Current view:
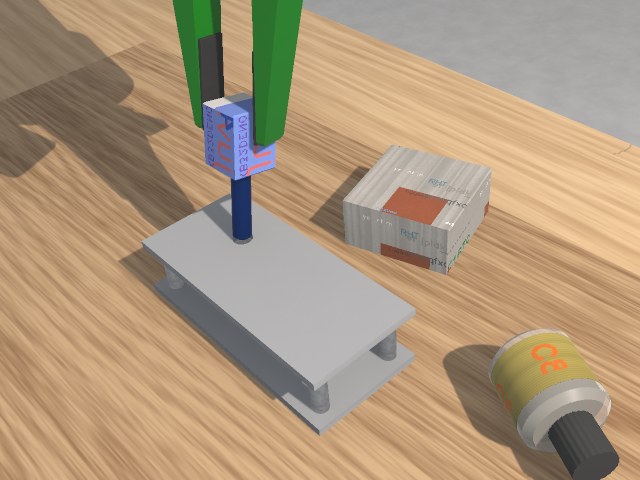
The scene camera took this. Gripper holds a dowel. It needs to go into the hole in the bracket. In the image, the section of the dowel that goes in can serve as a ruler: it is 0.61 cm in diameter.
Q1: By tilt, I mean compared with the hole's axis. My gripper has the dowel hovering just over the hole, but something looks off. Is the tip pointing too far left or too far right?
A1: Too far left.
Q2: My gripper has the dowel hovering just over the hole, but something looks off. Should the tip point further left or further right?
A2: Further right.
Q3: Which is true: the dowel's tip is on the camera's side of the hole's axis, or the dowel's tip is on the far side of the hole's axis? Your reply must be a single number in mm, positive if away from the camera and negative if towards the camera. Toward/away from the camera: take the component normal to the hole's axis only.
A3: 0.1
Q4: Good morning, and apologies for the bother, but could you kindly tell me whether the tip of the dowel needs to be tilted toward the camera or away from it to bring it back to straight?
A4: Away
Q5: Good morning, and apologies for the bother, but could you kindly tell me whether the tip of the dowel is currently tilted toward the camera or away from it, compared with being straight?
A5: Toward
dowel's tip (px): (242,236)
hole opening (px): (242,237)
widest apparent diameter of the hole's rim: 21 px
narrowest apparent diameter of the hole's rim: 13 px
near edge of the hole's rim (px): (243,244)
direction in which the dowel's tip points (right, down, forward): [-0.03, 0.87, 0.49]
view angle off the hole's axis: 52°
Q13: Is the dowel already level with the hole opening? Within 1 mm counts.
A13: yes
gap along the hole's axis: 0.6 mm
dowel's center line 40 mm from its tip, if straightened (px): (221,123)
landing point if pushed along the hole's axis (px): (242,237)
